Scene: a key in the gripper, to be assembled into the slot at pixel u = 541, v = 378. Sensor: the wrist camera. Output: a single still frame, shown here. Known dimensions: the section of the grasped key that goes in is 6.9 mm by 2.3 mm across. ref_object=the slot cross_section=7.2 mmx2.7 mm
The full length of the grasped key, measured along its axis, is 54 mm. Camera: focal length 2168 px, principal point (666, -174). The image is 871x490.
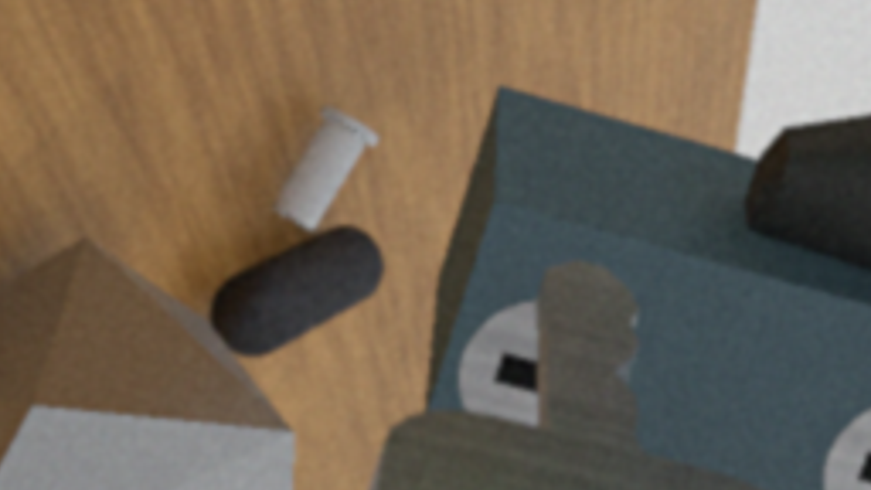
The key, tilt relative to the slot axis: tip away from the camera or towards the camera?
towards

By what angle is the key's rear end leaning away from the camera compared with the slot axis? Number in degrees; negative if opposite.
2

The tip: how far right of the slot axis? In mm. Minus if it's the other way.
4

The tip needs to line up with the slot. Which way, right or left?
left

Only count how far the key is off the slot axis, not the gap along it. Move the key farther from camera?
Yes

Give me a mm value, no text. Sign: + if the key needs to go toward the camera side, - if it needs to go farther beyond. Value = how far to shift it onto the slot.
-12

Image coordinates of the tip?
(585, 277)

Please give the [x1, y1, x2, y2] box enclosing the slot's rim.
[492, 351, 590, 405]

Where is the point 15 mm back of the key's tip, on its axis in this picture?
(591, 373)

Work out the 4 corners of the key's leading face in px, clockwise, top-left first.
(577, 260), (604, 267), (594, 295), (567, 288)

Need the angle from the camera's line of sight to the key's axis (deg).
24

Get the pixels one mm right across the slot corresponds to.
12.8

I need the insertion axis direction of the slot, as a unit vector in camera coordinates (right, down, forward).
[-0.07, -0.18, 0.98]

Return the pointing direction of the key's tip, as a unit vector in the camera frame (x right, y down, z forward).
[-0.06, -0.22, 0.97]

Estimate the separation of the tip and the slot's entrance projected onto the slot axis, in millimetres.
10

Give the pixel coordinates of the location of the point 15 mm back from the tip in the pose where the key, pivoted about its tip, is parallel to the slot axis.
(592, 364)

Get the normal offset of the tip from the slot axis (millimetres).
13
